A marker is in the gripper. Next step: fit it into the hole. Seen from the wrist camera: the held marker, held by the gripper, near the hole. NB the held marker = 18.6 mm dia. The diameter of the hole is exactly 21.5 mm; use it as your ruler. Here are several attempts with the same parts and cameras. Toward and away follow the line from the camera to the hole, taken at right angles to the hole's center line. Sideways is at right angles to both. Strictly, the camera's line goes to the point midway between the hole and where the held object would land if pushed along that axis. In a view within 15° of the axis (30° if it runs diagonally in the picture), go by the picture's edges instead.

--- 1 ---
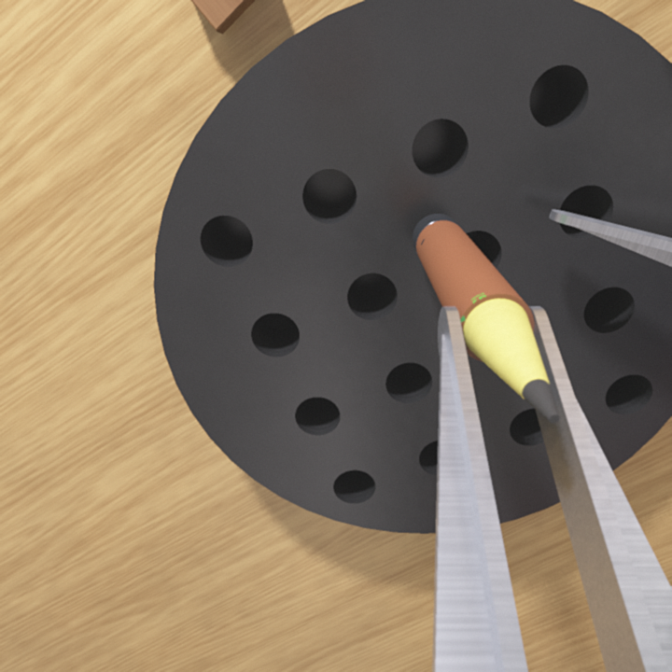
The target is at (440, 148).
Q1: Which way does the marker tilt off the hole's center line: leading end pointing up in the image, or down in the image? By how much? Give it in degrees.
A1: 0.0°

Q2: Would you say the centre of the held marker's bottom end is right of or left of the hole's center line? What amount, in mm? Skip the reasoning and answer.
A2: 0.4 mm left
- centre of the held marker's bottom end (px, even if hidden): (435, 236)
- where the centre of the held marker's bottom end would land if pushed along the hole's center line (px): (432, 232)

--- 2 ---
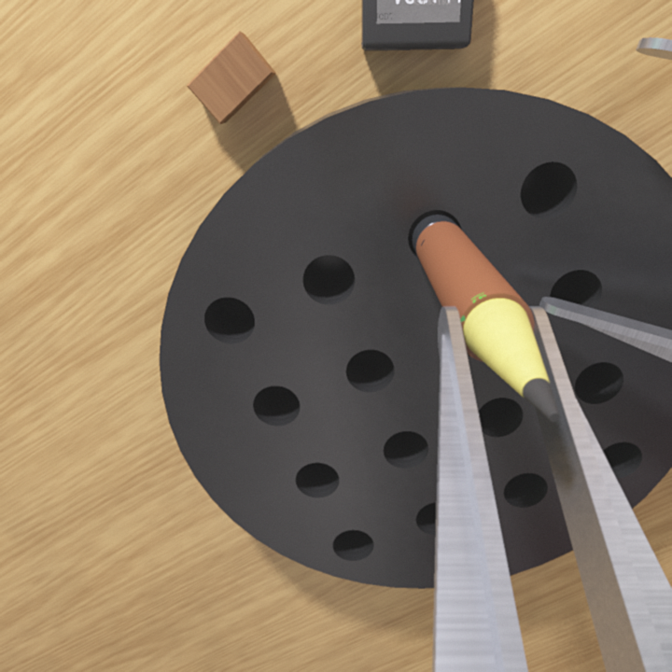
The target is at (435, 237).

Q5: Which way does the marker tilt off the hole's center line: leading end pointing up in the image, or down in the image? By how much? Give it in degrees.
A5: 0.0°

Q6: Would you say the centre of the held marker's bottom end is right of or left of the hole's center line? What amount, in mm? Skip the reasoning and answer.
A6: 0.0 mm
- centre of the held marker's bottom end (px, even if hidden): (435, 237)
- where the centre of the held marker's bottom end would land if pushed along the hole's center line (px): (435, 237)

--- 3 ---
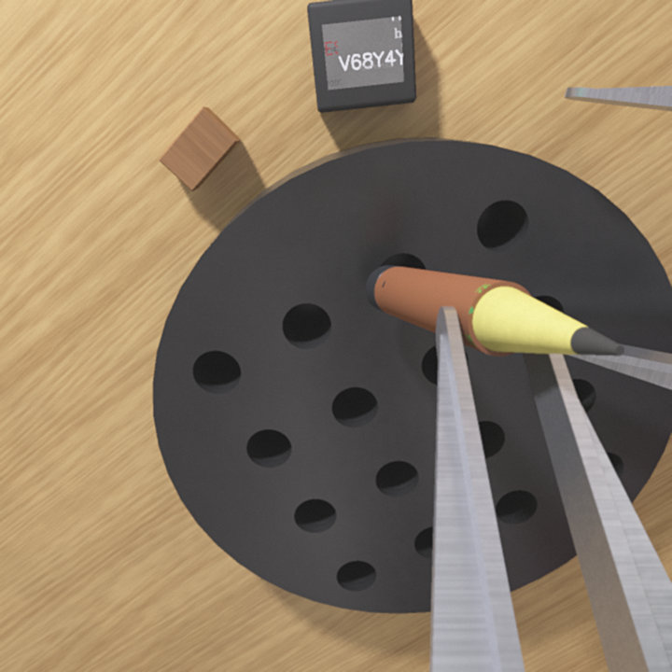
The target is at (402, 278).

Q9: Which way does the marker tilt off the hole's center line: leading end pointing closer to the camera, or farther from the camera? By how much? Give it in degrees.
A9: 5.8° farther

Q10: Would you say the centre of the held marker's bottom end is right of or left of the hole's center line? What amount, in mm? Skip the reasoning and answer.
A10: 7.3 mm left
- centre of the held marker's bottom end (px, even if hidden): (387, 288)
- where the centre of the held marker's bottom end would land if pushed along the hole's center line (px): (383, 280)

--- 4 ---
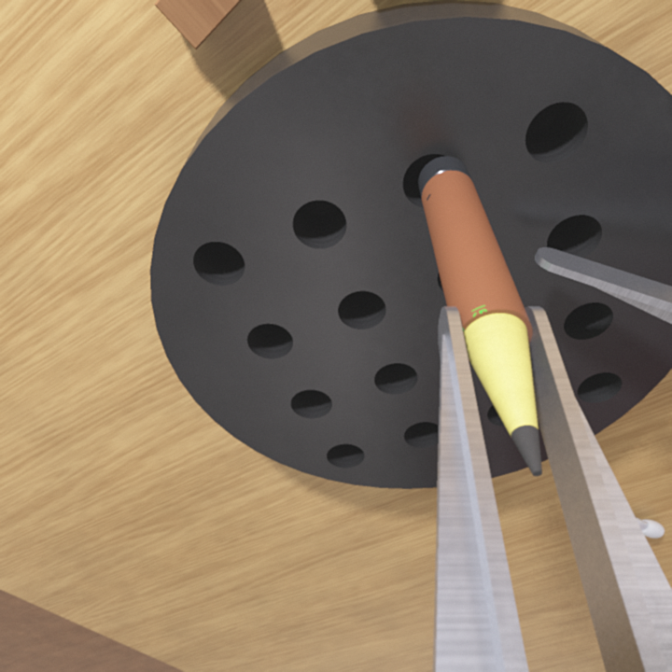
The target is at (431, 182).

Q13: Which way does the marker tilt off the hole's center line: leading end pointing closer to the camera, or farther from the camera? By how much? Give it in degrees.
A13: 1.2° closer

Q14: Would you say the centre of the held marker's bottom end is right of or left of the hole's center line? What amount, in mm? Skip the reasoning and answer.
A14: 4.3 mm right
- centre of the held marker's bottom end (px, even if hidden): (443, 179)
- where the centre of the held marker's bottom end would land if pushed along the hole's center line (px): (442, 178)

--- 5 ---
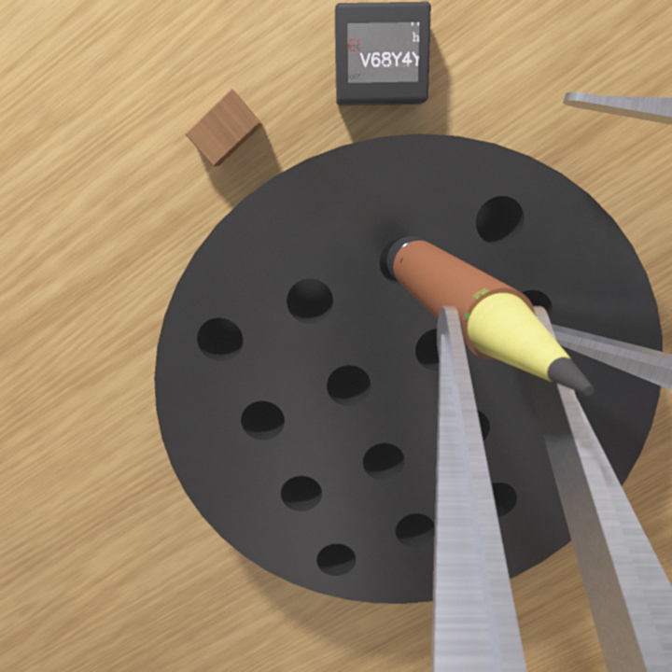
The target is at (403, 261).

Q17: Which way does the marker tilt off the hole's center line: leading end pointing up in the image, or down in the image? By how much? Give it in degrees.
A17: 0.1° down

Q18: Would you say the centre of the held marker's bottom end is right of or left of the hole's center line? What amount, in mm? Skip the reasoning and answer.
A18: 1.8 mm left
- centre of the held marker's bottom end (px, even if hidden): (409, 259)
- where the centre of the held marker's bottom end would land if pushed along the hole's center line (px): (399, 248)

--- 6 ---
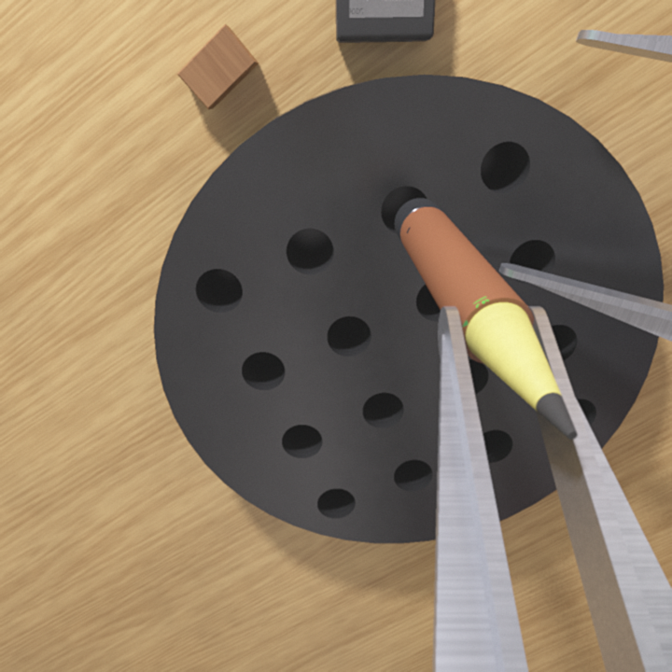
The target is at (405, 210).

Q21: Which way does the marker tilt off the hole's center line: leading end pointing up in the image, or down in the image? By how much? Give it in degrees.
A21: 5.0° up

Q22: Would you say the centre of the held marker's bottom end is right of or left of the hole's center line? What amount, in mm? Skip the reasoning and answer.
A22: 0.1 mm right
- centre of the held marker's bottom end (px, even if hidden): (417, 221)
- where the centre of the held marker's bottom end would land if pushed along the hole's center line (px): (405, 206)
